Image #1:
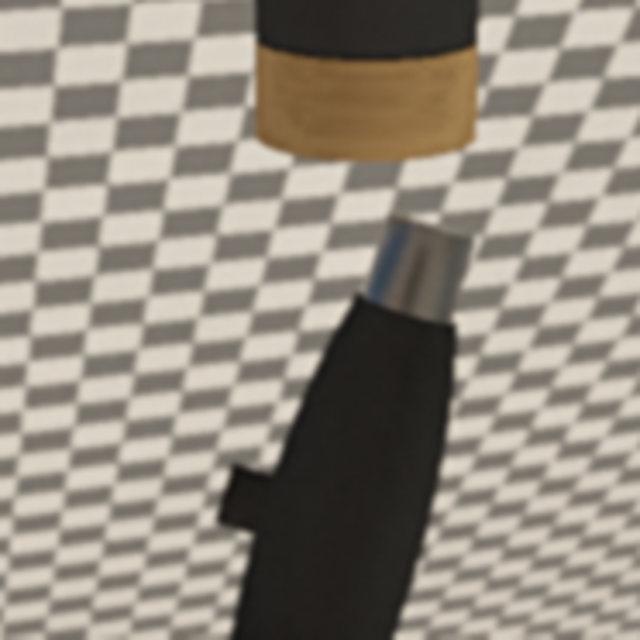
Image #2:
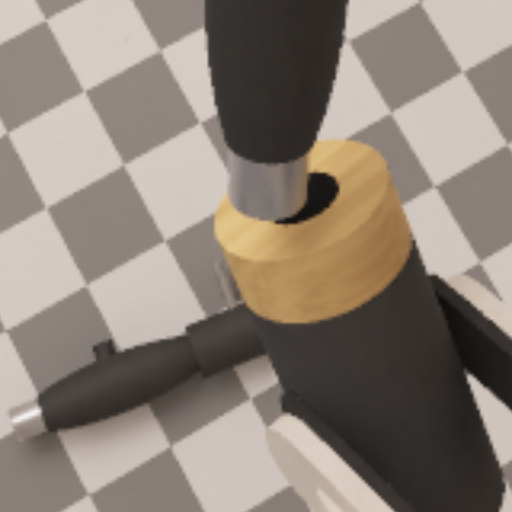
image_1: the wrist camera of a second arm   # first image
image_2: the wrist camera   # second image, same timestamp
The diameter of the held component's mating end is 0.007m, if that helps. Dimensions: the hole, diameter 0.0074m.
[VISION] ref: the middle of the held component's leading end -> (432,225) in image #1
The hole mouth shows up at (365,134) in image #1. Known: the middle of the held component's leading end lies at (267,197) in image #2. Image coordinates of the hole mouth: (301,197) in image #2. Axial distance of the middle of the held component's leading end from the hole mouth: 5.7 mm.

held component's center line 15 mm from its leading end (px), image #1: (372,425)
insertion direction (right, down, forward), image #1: [0.02, -1.00, -0.09]
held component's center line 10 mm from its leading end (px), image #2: (271,101)
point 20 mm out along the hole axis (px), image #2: (229,21)
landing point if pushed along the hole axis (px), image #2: (287,246)
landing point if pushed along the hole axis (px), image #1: (433,149)
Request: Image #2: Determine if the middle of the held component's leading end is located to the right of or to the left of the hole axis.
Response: left
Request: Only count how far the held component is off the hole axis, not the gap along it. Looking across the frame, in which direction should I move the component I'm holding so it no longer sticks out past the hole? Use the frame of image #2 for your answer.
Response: To the right.
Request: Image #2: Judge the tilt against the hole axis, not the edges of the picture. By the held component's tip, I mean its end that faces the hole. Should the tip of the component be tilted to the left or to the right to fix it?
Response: The tip should be tilted to the right.
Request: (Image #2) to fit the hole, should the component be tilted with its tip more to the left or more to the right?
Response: right
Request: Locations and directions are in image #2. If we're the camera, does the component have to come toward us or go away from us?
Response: away from us
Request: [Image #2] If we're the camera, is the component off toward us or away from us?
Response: toward us
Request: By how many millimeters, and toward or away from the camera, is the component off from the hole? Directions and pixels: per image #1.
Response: 4.5 mm toward the camera.
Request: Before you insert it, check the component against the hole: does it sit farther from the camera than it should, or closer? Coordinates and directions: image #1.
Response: Closer
